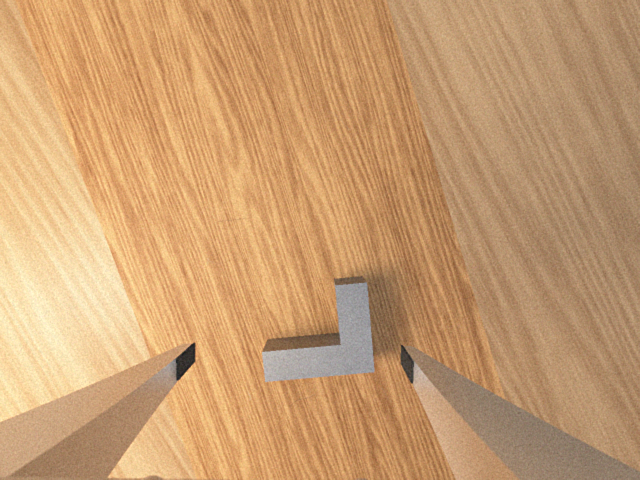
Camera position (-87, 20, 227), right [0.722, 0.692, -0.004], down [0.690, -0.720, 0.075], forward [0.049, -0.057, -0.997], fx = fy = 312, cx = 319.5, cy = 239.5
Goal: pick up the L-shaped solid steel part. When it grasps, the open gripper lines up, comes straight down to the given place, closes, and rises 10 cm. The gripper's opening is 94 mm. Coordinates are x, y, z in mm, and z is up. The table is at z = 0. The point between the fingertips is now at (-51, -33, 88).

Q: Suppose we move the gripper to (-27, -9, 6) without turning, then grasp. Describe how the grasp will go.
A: It's held firmly, and lifts cleanly.

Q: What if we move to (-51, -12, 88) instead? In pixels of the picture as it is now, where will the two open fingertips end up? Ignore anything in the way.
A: (226, 319) and (433, 322)

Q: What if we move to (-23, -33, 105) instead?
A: (231, 415) and (460, 418)

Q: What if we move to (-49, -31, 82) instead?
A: (207, 347) and (403, 349)

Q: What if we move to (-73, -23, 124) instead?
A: (124, 334) and (402, 337)
